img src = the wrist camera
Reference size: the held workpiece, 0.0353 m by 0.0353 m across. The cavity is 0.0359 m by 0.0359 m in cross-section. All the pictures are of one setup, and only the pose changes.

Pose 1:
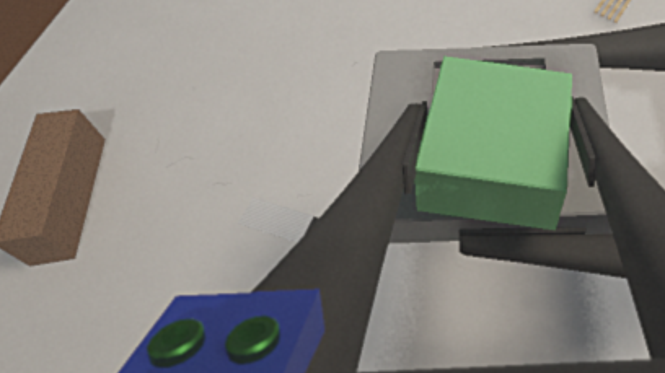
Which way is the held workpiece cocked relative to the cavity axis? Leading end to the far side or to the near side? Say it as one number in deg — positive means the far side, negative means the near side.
-4
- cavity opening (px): (490, 107)

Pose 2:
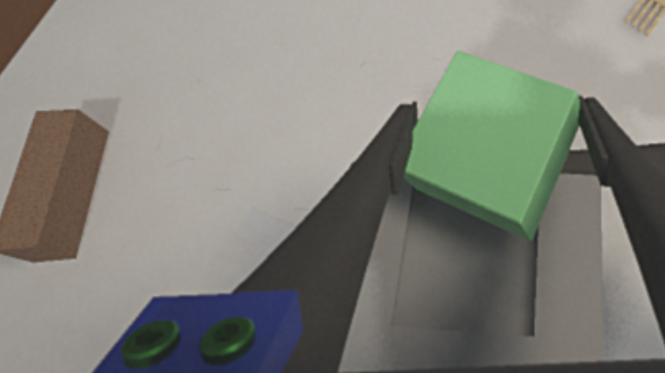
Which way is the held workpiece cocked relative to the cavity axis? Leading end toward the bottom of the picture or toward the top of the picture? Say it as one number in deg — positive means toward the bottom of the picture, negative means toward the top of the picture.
0
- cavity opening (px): (469, 254)

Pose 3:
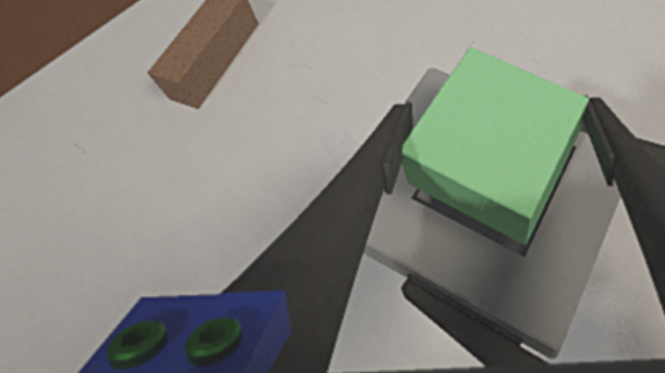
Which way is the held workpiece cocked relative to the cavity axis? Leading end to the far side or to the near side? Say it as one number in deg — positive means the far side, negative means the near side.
1
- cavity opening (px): (496, 171)

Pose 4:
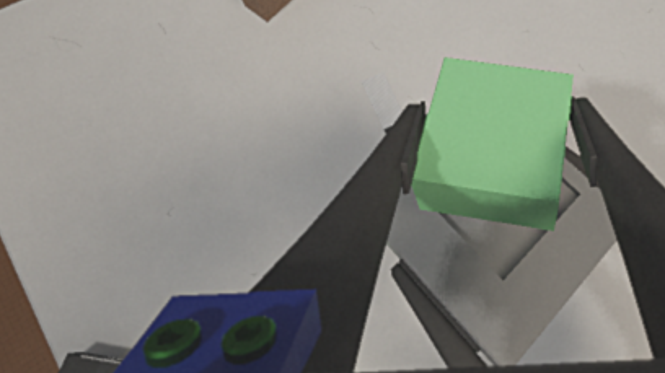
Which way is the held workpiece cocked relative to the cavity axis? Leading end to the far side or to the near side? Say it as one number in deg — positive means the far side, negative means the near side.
-4
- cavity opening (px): (501, 194)

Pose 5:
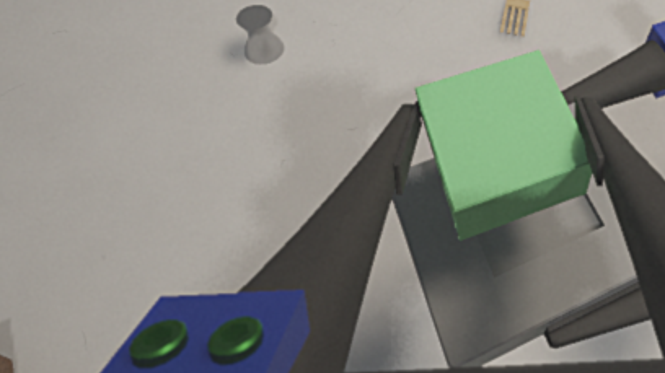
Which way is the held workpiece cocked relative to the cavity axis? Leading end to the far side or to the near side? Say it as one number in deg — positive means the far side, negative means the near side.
1
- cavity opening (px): (524, 196)

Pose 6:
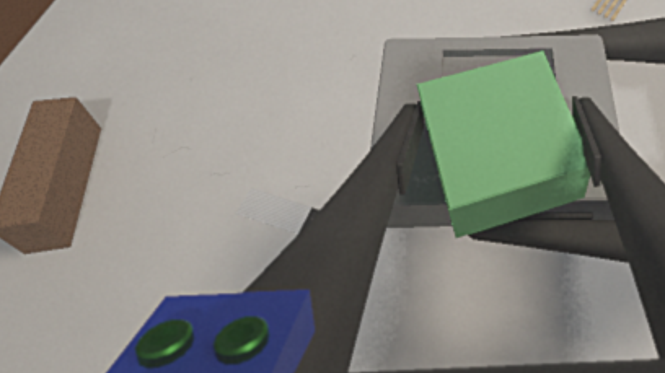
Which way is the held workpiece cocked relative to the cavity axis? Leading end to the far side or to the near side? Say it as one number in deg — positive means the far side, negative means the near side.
2
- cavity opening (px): (499, 95)

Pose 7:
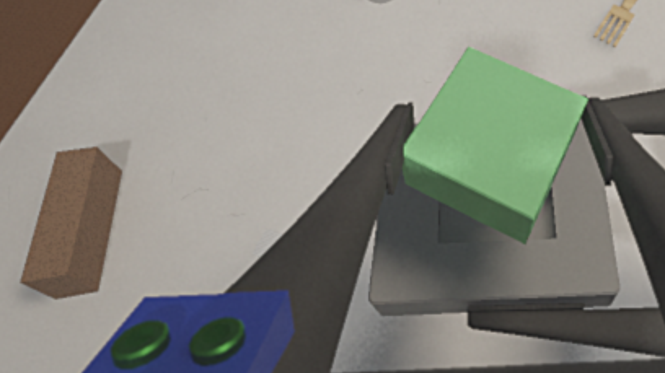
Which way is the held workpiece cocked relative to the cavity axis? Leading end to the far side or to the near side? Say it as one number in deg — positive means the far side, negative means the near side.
2
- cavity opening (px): (495, 184)

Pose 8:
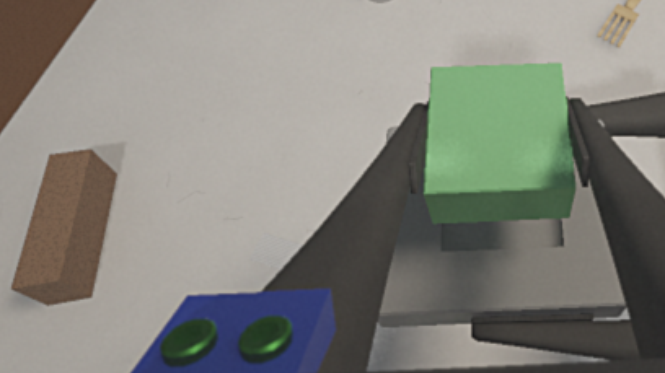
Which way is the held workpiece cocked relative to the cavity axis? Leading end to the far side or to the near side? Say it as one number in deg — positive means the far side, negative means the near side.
0
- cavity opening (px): (500, 189)
